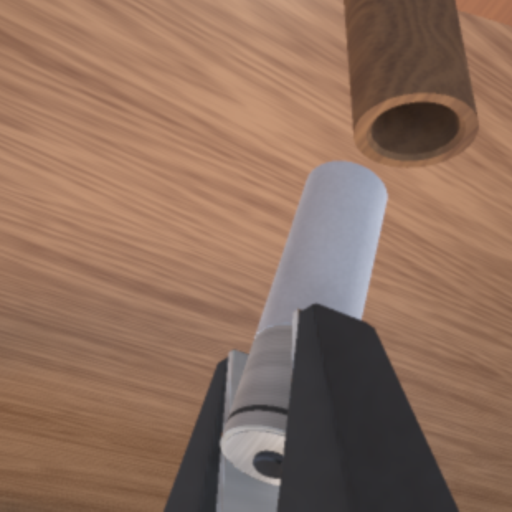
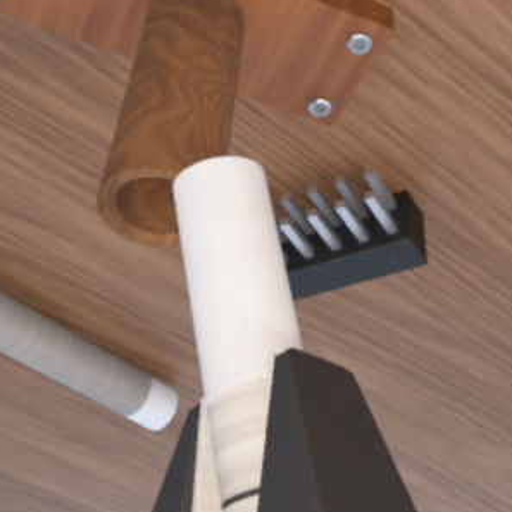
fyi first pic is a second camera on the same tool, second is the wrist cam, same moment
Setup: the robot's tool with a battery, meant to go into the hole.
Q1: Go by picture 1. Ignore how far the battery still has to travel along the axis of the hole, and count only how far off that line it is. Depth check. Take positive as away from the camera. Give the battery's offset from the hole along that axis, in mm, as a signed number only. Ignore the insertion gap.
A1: +10
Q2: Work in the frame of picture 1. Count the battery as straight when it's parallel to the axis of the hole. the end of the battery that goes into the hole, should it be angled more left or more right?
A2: left
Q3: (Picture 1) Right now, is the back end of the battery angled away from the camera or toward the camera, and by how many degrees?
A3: Toward the camera, 15 degrees
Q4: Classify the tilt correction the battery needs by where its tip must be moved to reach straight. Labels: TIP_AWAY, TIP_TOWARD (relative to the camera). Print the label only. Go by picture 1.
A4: TIP_TOWARD
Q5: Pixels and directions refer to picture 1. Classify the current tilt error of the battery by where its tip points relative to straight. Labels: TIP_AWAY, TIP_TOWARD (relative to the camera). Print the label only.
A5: TIP_AWAY
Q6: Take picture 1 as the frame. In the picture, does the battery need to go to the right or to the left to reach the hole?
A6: It needs to go to the right.
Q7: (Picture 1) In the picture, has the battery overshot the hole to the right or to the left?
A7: It has overshot to the left.
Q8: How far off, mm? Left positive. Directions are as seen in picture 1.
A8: 13 mm
